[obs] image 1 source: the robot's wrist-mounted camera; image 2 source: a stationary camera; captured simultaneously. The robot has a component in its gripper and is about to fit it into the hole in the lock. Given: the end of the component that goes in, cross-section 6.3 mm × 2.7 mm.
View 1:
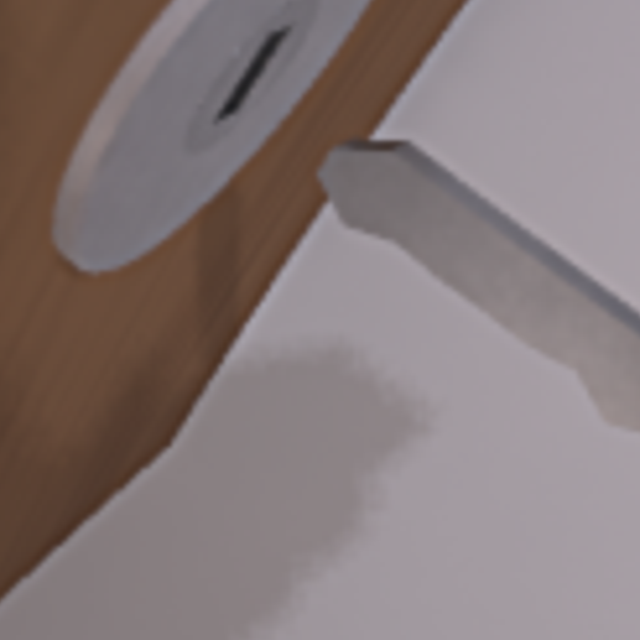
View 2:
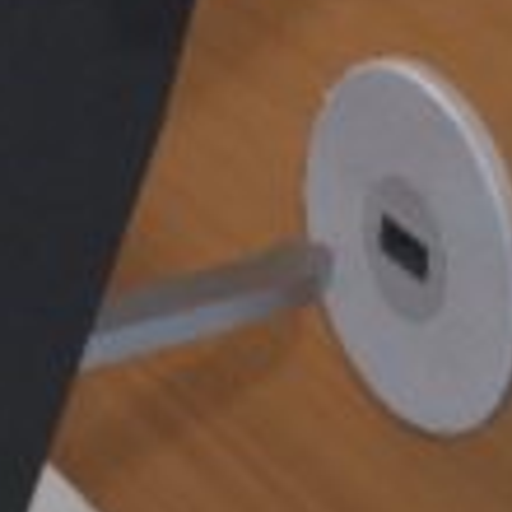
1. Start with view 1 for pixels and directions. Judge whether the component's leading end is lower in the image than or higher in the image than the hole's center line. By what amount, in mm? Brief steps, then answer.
Tip at [333, 156], hole at [252, 73]
Gap along the axis ≈ 7.1 mm
Pushed straight in, it lands at [246, 81]
Its miss has a component of 9.9 px toward the bottom of the picture
Scale that way ≈ 16.9 px/mm
Offset = 9.9 / 16.9 = 0.6 mm
Answer: lower, 0.6 mm

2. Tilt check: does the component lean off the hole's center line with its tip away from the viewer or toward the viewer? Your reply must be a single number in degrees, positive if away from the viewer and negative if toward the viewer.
1
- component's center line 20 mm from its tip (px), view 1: [603, 359]
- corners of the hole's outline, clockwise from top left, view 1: [268, 34], [293, 23], [237, 111], [211, 124]
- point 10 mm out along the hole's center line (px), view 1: [376, 179]
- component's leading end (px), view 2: [326, 261]
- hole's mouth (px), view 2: [404, 249]
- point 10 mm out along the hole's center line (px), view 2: [299, 274]
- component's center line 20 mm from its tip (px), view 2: [116, 319]
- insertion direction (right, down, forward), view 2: [0.88, -0.16, 0.45]
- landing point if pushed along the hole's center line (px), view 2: [400, 243]
